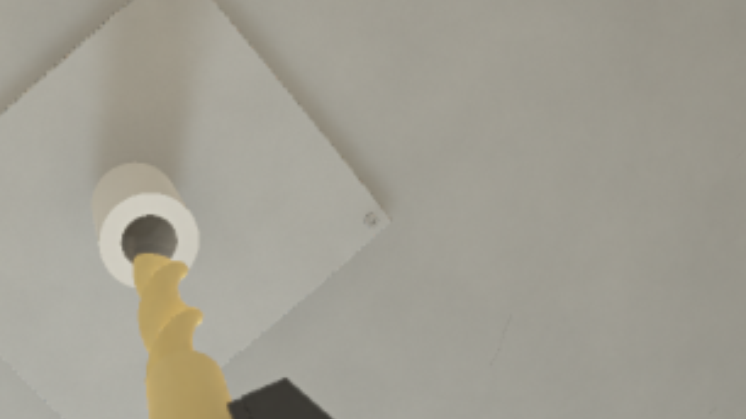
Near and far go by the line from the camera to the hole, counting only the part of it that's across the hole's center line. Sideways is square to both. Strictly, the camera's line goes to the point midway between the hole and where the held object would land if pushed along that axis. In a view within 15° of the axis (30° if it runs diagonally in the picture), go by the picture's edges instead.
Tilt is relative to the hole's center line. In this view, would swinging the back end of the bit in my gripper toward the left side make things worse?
Yes
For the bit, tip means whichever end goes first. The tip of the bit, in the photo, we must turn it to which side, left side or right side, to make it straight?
left
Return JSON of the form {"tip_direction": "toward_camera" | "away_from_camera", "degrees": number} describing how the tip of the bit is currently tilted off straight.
{"tip_direction": "away_from_camera", "degrees": 2}
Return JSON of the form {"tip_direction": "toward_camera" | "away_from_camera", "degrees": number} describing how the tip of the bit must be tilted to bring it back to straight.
{"tip_direction": "toward_camera", "degrees": 2}
